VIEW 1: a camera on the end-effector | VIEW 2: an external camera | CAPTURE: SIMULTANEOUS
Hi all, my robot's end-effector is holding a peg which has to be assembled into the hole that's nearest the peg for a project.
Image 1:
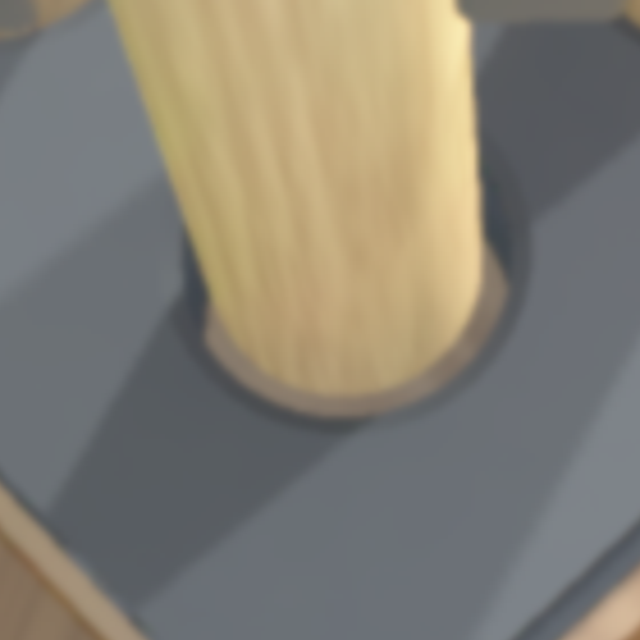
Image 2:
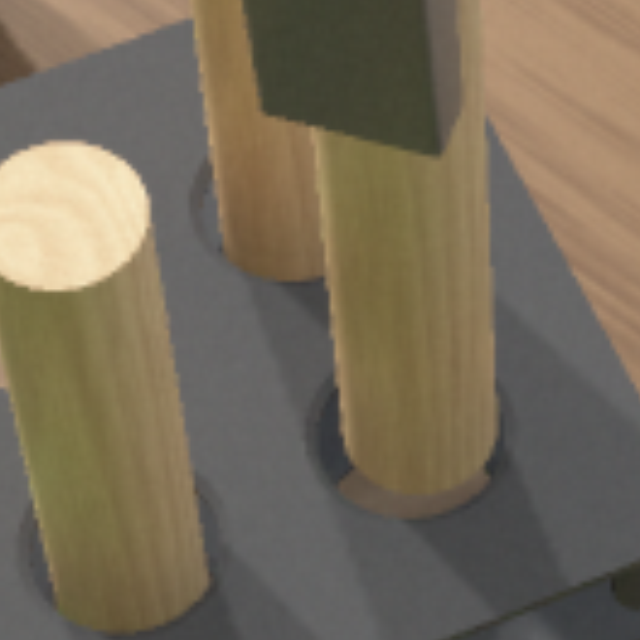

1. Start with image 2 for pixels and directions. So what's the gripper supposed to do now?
It's lined up and straight, so slide it straight in.
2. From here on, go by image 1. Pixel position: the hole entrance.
(345, 250)
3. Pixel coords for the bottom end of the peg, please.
(344, 263)
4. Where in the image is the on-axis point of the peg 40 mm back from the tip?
(300, 40)
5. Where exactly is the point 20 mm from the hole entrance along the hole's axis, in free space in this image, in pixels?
(326, 150)
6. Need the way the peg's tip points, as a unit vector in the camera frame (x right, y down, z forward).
[0.03, 0.15, 0.99]
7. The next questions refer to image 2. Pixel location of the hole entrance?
(410, 431)
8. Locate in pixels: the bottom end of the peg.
(419, 428)
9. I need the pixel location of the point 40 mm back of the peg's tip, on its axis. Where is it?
(404, 202)
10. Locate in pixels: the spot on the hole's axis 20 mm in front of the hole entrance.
(402, 324)
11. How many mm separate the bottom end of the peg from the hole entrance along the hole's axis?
1.2 mm
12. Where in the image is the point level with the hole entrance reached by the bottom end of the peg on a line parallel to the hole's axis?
(420, 434)
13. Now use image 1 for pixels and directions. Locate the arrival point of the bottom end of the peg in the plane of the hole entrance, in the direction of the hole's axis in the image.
(345, 268)
